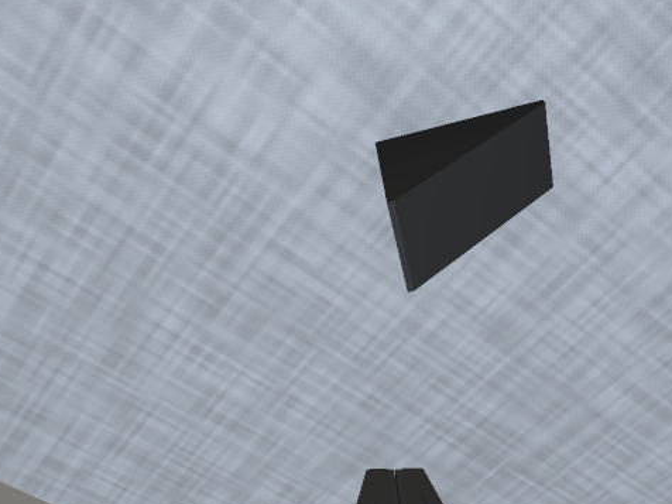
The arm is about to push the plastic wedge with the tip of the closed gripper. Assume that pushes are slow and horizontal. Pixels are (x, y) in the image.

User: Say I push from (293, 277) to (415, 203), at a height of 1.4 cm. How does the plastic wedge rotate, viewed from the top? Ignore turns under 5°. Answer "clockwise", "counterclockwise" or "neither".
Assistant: neither
